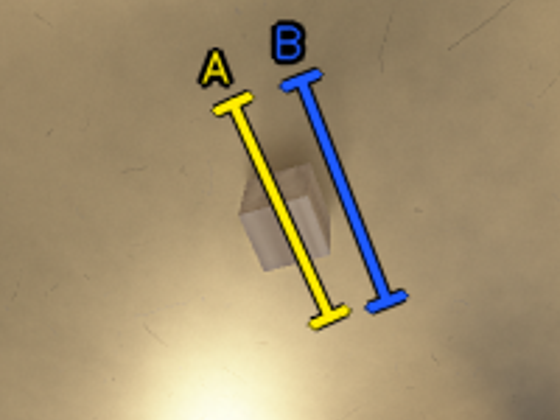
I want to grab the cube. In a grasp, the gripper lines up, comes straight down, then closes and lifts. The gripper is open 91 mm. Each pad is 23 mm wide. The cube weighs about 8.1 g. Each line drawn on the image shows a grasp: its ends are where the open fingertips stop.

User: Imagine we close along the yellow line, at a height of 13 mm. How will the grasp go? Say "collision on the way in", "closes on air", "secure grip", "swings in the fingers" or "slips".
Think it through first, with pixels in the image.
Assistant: Open fingertips: (233, 103) and (329, 317)
Way in: clear.
The fingers overlap it by 10 mm from their tips.
Width at the pads: 23 mm
Once gripped, the pads press on it head-on.
Weight: about 8.1 g
Center of mass: (287, 217), 2 mm horizontally from the middle of where it's gripped
The pads can hold that.
Answer: secure grip
